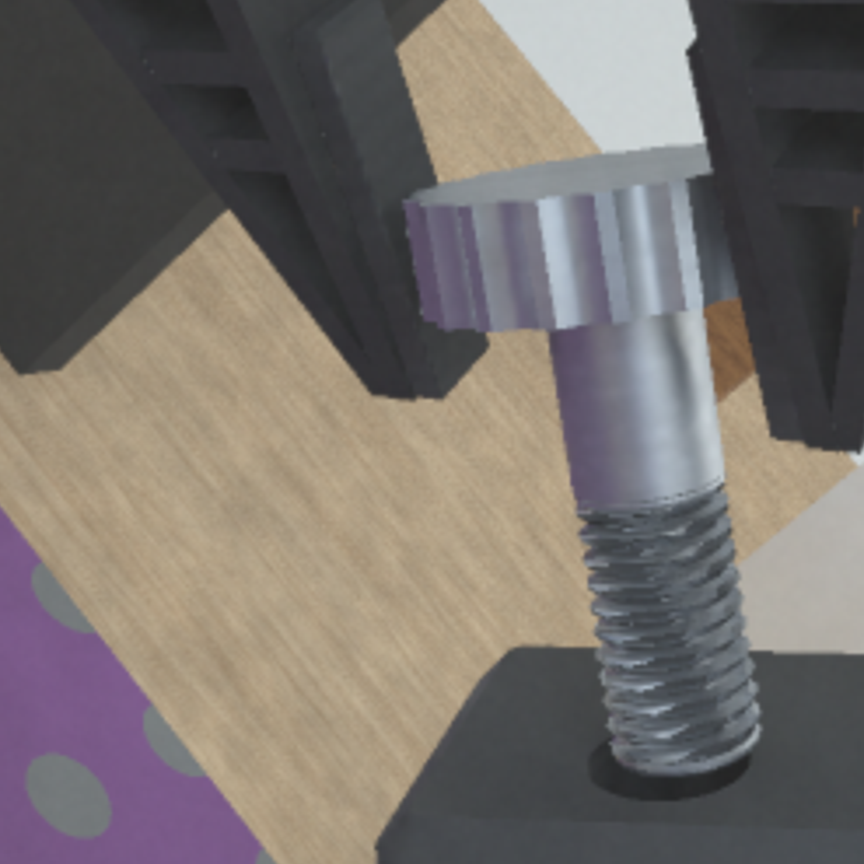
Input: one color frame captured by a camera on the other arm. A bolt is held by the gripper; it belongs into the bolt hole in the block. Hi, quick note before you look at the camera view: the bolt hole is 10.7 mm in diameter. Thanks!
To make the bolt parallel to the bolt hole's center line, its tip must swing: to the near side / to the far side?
far side

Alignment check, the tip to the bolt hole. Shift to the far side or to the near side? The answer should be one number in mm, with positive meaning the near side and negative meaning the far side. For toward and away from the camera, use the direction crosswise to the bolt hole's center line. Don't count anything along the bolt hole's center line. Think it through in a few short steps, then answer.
Tip at (688, 746), bolt hole at (668, 760)
Gap along the axis ≈ 0.7 mm
Pushed straight in, it lands at (688, 755)
Its miss has a component of 4.0 px to the far side
Scale that way ≈ 7.18 px/mm
Offset = 4.0 / 7.18 = 0.6 mm
Answer: 0.6

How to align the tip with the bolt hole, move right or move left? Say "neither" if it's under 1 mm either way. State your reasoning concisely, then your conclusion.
Tip at (688, 746), bolt hole at (668, 760)
Gap along the axis ≈ 0.7 mm
Pushed straight in, it lands at (688, 755)
Its miss has a component of 20.3 px right
Scale that way ≈ 15.41 px/mm
Offset = 20.3 / 15.41 = 1.3 mm
Answer: left

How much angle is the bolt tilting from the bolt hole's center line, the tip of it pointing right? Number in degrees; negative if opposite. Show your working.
Tip at (688, 746)
30 mm back along its center line: (621, 296)
If it were straight, that would be at (670, 297)
The difference has a component of 49.2 px left
At about 16.42 px/mm, that's 49.2 / 16.42 = 3.0 mm
Its back end leans asin(3.0 / 30) = 6° that way, so its tip points right
Answer: 6
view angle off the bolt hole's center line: 63°
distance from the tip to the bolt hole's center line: 1.4 mm
